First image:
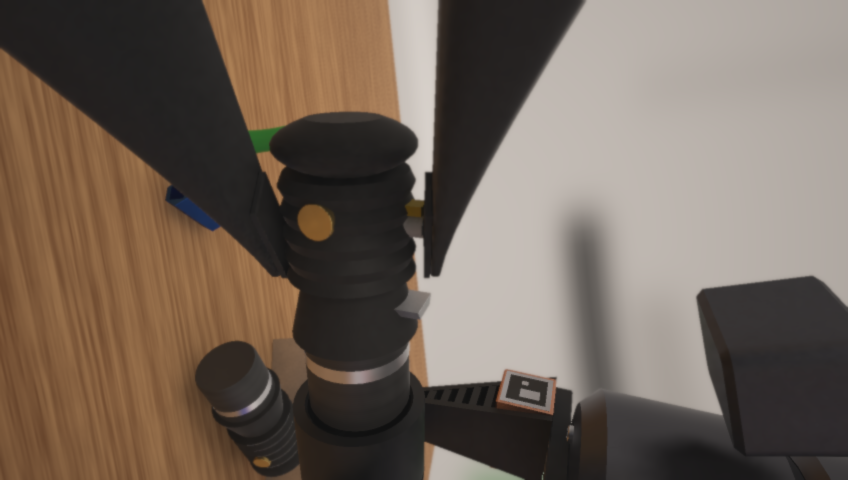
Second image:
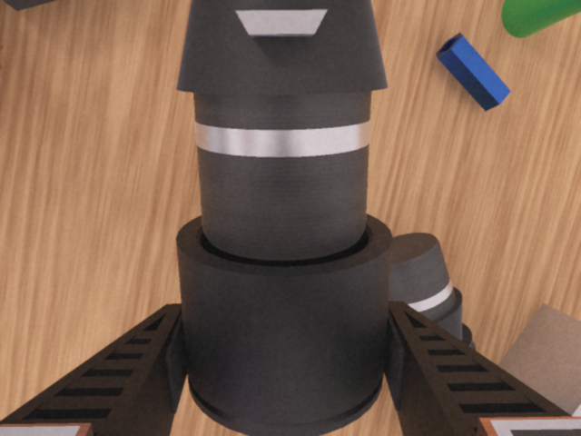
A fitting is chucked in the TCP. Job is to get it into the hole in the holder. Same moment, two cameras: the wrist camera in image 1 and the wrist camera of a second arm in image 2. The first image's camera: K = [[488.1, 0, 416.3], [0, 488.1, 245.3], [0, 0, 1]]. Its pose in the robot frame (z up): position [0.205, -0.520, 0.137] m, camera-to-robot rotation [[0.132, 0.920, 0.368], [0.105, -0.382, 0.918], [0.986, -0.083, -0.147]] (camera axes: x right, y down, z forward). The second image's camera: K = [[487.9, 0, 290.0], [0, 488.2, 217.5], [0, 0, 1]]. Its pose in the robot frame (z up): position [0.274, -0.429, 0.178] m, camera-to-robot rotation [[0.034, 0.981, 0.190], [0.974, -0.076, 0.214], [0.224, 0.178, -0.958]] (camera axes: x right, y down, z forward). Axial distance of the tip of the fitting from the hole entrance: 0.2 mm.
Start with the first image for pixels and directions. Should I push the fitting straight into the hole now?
Yes. It's lined up and straight, so slide it straight in.
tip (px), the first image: (360, 396)
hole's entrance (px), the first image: (359, 397)
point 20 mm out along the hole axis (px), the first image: (356, 336)
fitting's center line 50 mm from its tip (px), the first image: (350, 229)
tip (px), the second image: (284, 230)
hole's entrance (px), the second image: (284, 230)
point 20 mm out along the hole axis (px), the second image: (283, 112)
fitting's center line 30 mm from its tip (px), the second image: (281, 44)
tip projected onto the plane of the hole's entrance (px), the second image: (284, 231)
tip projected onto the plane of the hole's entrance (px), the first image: (360, 397)

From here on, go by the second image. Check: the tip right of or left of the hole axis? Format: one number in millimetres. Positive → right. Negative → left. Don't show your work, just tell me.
0.0
